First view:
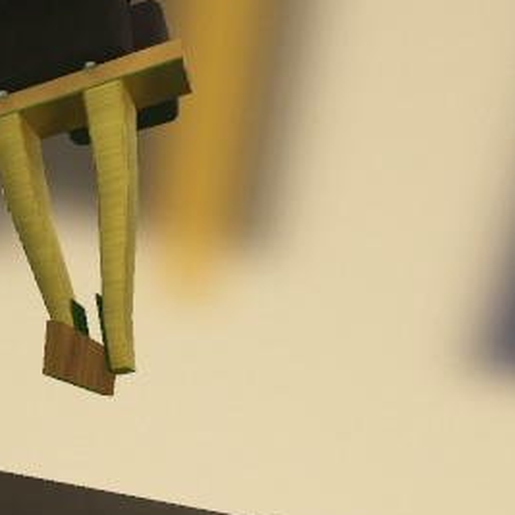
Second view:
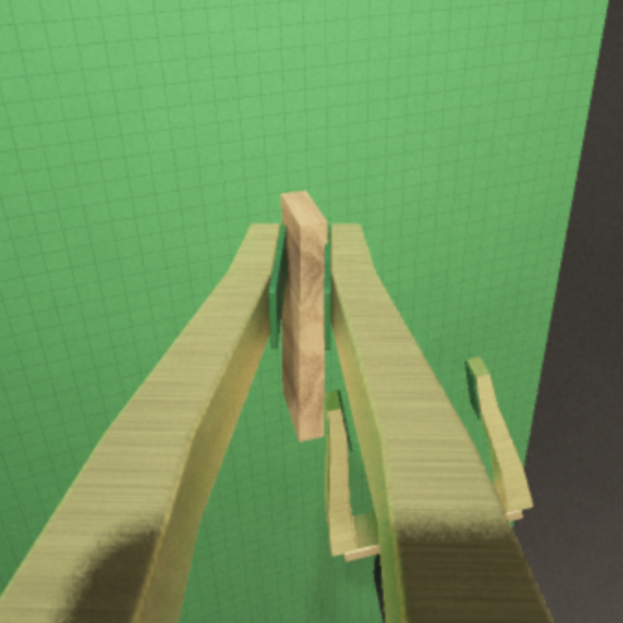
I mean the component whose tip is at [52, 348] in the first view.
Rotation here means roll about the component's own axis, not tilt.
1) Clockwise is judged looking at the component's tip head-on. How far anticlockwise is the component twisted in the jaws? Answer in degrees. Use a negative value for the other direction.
-18.6

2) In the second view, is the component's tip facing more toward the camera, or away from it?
Away

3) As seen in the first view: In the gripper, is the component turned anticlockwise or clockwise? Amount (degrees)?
Clockwise, 18.6°

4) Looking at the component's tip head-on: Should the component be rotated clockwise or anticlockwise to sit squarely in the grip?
Anticlockwise
